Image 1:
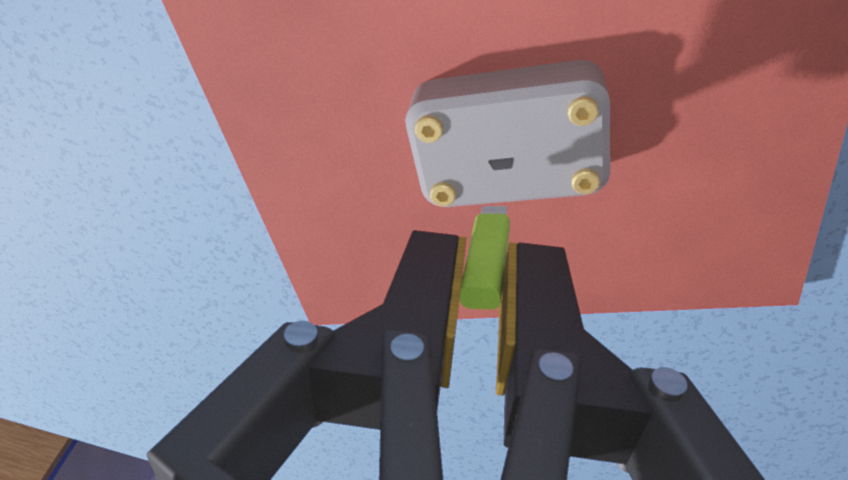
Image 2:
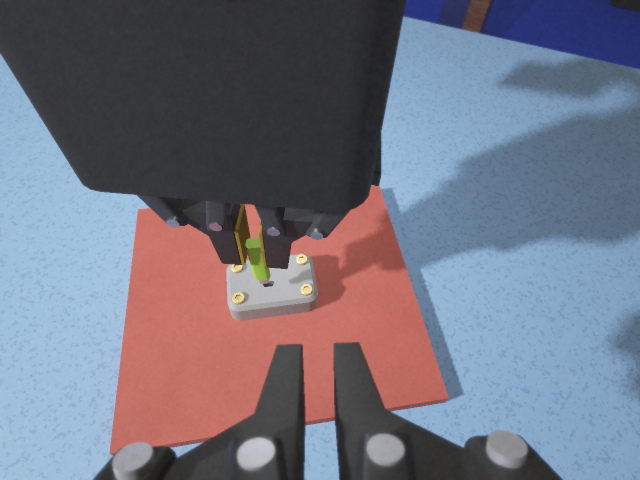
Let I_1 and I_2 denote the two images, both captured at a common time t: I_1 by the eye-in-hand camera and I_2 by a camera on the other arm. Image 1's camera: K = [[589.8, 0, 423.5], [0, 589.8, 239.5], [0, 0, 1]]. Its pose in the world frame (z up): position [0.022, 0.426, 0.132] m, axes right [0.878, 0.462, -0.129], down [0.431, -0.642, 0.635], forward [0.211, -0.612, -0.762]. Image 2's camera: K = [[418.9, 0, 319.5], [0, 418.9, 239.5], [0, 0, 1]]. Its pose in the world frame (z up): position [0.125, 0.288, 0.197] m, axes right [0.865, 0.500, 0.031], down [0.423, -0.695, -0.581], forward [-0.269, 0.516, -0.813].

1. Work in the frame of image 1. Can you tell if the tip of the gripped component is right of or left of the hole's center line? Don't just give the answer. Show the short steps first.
Leading end at (495, 210), hole at (502, 164)
Gap along the axis ≈ 10.8 mm
Pushed straight in, it lands at (496, 182)
Its miss has a component of 4.3 px left
Scale that way ≈ 4.49 px/mm
Offset = 4.3 / 4.49 = 1.0 mm
Answer: Left
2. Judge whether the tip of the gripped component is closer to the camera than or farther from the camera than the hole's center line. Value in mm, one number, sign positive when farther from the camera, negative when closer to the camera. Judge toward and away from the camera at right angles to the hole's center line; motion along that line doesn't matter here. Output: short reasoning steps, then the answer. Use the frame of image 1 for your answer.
Image 1: leading end at (495, 210), hole at (502, 164)
Image 2: leading end at (263, 281), hole at (268, 284)
Let g be the gap along the axis, d the offset away from image 1's camera, and s the offset to the right in image 1
s ≈ -0.9 mm
In image 1 it looks 9.9 mm out along the axis: 0.53 g + 0.85 d + 0.01 s = 9.9
In image 2 it looks 1.4 mm out along the axis: 0.5 g - 0.85 d - 0.17 s = 1.4
Solving: g = 10.8 mm, d = 4.9 mm
Answer: 4.9
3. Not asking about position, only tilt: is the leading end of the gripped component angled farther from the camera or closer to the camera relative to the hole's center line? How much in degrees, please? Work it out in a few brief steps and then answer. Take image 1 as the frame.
If it were straight, the gripped component would be seen about 37° from end-on
It's seen about 34° from end-on
Its back end leans 37 - 34 = 3° closer to the camera, so its leading end points farther from the camera
Answer: Farther, 3°
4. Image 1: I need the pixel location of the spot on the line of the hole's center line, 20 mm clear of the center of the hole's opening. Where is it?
(499, 218)
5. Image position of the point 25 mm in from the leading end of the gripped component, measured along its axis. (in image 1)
(481, 286)
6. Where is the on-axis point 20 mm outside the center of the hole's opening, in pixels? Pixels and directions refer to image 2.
(265, 261)
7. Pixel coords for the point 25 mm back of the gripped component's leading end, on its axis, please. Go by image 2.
(255, 247)
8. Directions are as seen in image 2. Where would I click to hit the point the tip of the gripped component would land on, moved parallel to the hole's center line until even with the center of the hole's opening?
(265, 293)
